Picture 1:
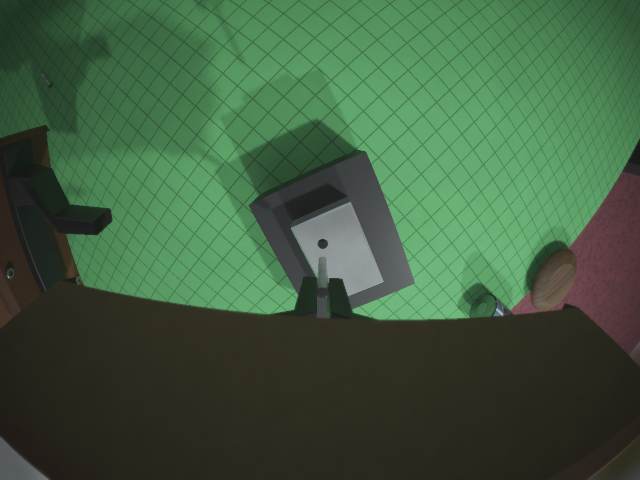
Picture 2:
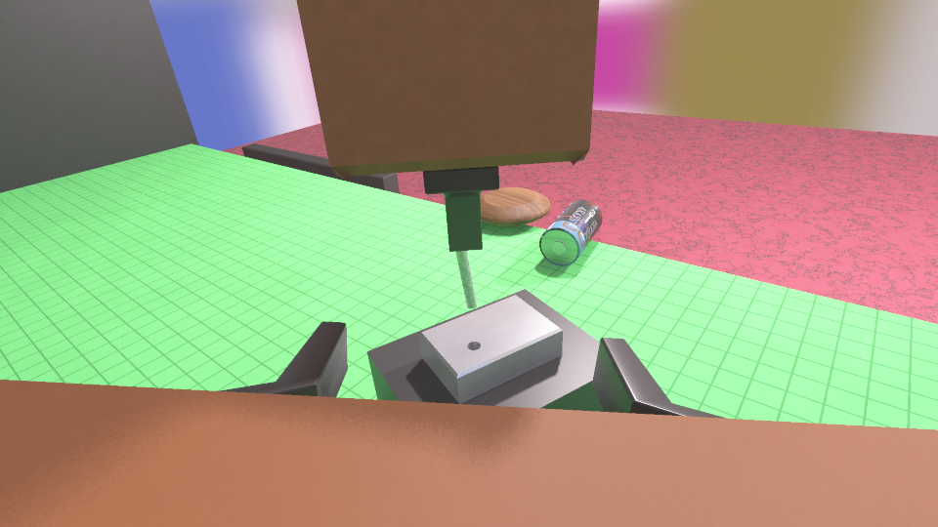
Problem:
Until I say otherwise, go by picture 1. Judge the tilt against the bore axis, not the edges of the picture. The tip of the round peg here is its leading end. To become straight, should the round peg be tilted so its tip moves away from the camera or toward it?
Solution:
It should be tilted so its tip moves toward the camera.
